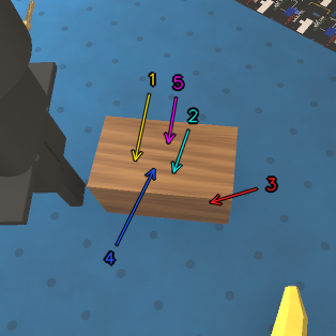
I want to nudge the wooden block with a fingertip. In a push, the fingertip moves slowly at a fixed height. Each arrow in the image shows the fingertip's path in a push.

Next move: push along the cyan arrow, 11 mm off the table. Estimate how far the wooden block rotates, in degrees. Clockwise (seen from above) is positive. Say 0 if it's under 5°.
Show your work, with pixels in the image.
The push goes from (188, 130) to (173, 171).
In the image, it goes mostly down.
The center of mass is at (168, 171). Projected to the push's height, it's at (170, 180).
The push's line passes through the center of mass.
Pushing down, through the center of mass, slides it with almost no turn.
Answer: 0
